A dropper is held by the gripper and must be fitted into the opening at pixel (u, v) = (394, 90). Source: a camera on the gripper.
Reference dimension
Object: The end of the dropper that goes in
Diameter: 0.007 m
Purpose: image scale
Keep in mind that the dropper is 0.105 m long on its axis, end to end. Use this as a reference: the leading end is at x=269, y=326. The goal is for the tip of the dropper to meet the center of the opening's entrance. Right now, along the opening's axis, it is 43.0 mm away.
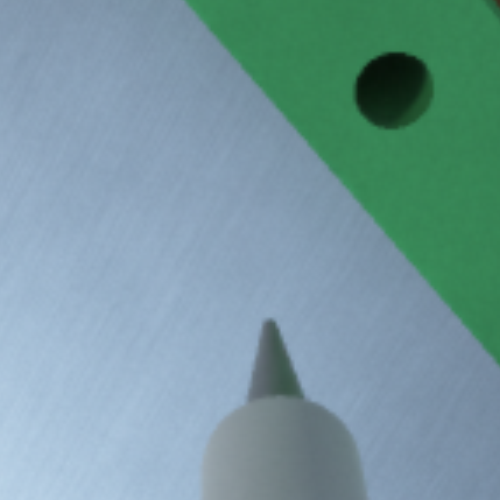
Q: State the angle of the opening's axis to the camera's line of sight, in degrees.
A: 17.7°

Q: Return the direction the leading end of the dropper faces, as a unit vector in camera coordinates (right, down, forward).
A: [0.06, -0.29, 0.96]

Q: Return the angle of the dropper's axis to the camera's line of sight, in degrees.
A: 16.4°

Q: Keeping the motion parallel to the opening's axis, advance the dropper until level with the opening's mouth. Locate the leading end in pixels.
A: x=241, y=178

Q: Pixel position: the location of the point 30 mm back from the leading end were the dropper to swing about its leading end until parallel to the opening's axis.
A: x=298, y=477

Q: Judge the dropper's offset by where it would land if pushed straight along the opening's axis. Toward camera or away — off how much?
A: 4.0 mm away from the camera.

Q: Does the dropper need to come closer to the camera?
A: Yes.

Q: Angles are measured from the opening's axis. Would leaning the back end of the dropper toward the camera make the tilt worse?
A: Yes

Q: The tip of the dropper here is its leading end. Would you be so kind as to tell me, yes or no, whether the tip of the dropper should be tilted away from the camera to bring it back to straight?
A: No

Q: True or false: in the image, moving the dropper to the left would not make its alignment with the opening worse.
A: False

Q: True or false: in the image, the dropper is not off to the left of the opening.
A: False
